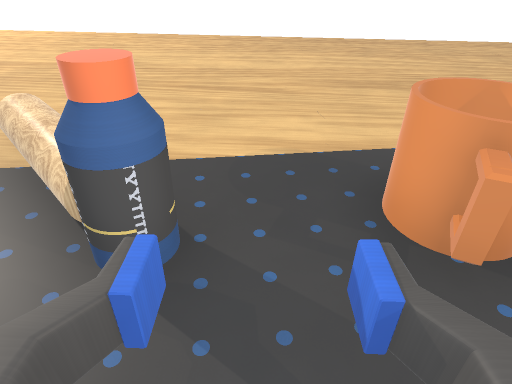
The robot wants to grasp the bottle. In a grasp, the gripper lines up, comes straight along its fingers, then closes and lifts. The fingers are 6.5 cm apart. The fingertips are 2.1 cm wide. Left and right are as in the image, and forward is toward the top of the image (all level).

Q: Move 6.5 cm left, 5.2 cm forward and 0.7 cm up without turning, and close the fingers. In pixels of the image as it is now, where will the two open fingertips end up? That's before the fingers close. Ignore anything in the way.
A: [45, 167] and [187, 170]

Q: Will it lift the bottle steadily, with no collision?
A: Yes.
